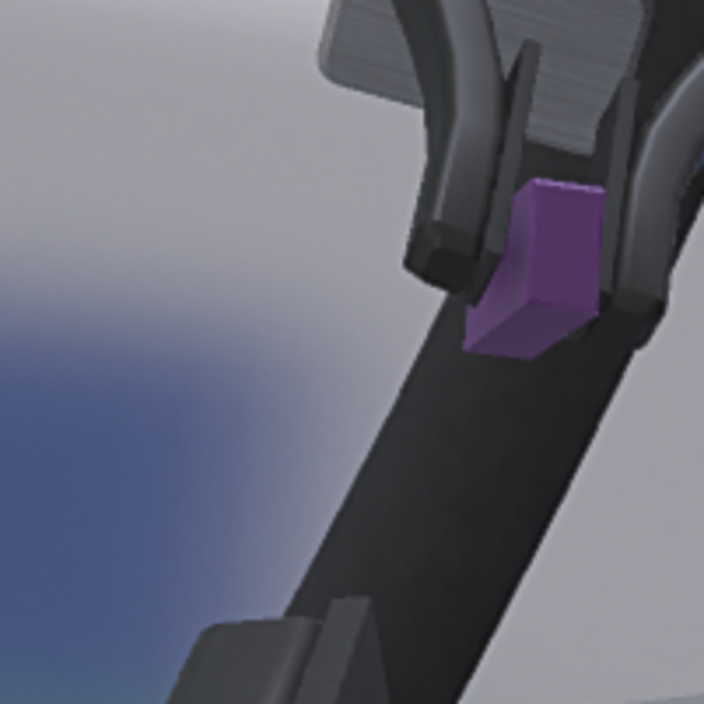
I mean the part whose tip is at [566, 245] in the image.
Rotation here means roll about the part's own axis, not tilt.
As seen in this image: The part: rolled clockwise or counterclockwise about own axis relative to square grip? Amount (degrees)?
counterclockwise, 12°

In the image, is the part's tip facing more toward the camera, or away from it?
toward

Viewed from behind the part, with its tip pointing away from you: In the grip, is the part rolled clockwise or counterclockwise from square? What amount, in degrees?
clockwise, 12°
